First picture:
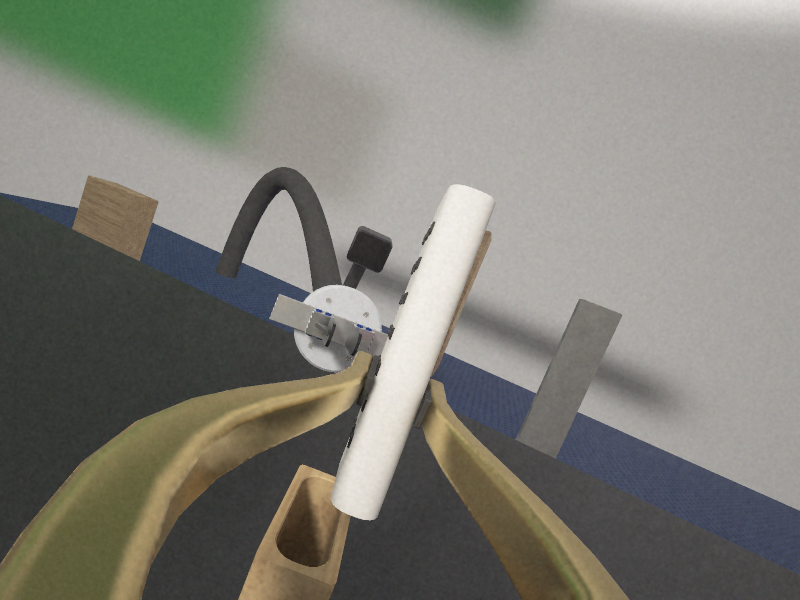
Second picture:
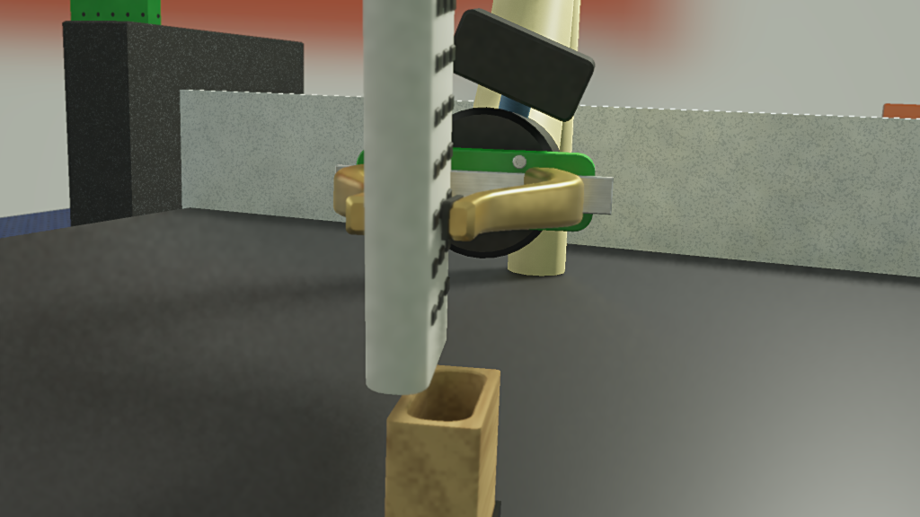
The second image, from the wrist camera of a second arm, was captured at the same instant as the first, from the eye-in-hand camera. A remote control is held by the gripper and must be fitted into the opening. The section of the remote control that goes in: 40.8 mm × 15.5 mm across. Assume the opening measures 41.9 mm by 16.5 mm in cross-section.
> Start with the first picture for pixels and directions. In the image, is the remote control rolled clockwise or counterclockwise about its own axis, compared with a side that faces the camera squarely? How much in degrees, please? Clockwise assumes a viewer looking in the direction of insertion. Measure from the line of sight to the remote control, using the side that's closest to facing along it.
6° counterclockwise
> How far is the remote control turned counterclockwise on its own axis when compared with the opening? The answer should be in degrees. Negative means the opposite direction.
1
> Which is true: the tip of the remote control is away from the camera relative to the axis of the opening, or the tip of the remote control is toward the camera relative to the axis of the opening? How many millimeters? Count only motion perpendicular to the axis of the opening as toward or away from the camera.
6.9 mm away
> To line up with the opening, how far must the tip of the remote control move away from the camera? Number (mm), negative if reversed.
-6.9
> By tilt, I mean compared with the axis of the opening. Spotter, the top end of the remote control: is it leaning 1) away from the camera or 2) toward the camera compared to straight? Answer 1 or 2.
1
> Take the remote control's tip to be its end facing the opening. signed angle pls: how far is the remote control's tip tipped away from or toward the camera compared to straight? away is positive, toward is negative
-8°
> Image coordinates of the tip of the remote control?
(357, 486)
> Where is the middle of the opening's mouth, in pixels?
(315, 514)
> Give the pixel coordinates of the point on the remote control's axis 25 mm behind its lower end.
(383, 416)
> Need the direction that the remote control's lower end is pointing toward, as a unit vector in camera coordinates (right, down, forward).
[-0.36, 0.93, -0.03]
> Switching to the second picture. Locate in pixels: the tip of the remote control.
(408, 358)
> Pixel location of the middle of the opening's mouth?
(448, 393)
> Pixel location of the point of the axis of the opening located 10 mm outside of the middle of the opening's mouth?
(449, 357)
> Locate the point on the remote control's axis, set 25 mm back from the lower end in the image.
(409, 268)
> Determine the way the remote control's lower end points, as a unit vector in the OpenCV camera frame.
[-0.03, 0.95, 0.32]
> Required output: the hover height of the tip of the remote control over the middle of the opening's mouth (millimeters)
10.5
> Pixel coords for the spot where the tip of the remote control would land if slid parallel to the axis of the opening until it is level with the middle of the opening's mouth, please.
(407, 397)
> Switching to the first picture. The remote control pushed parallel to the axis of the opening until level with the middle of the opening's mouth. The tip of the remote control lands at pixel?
(346, 512)
